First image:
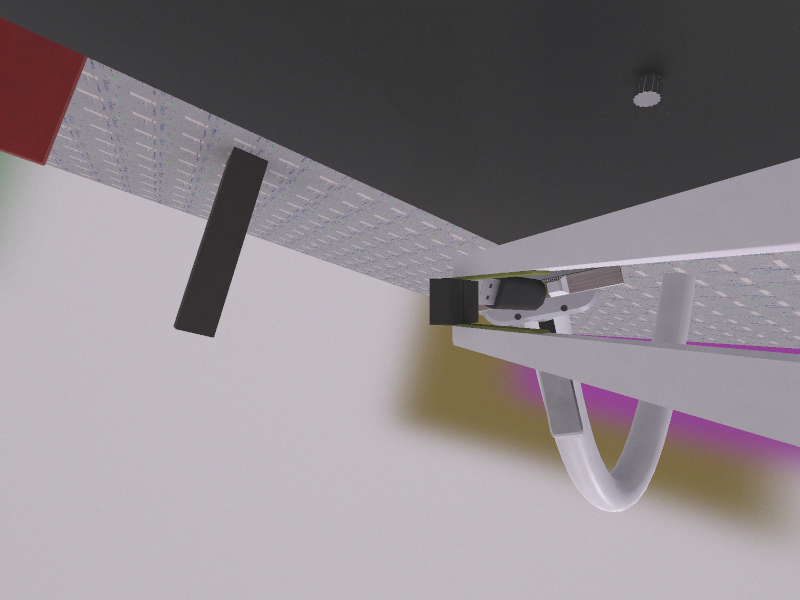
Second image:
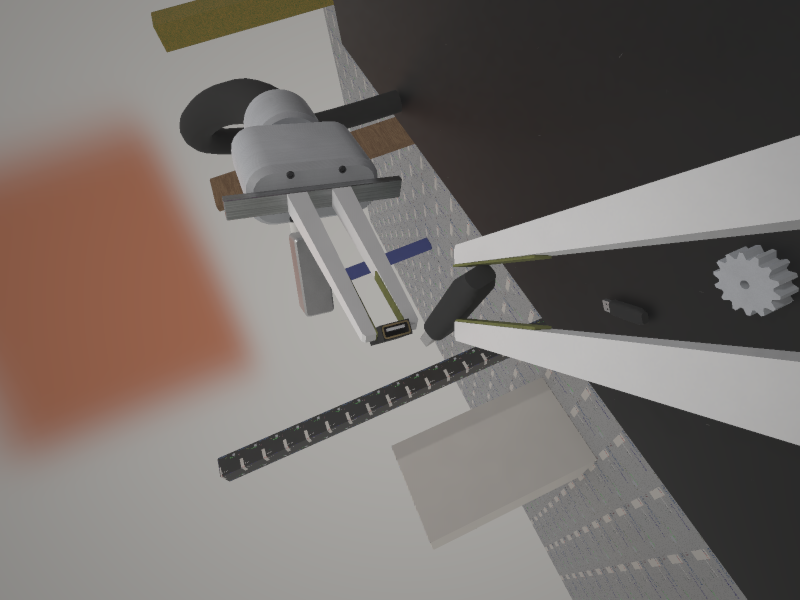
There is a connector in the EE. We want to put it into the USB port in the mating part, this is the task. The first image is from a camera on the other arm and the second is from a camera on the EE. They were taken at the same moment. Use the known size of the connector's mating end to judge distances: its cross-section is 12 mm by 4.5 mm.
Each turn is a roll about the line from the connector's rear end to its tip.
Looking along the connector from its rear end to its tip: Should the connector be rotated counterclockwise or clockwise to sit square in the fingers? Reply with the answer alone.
clockwise

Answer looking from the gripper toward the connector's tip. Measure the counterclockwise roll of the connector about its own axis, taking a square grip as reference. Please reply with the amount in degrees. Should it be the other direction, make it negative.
30.6

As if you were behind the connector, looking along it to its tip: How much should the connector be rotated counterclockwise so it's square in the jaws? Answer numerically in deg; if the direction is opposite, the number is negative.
-30.6
